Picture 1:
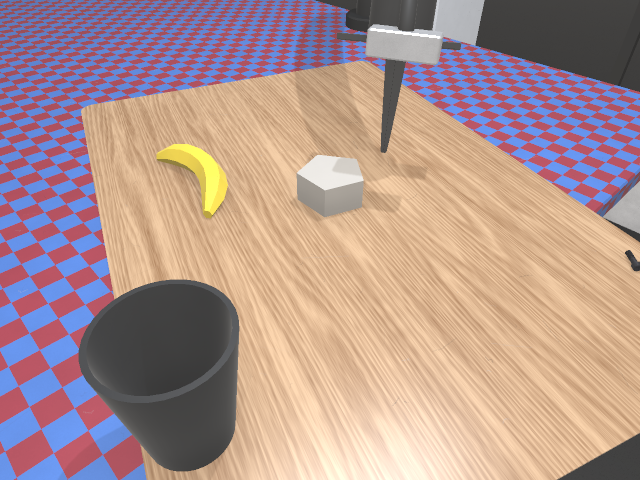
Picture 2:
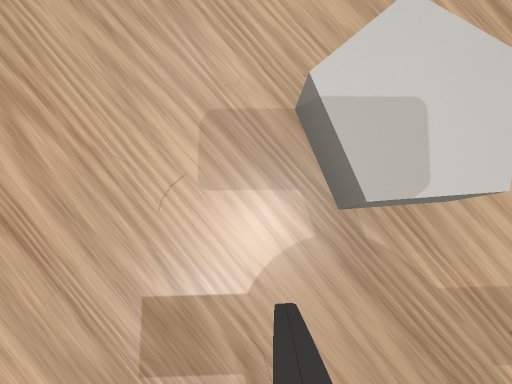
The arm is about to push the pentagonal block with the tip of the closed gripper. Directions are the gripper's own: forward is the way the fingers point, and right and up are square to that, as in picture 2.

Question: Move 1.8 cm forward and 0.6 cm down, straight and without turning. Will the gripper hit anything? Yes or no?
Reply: No
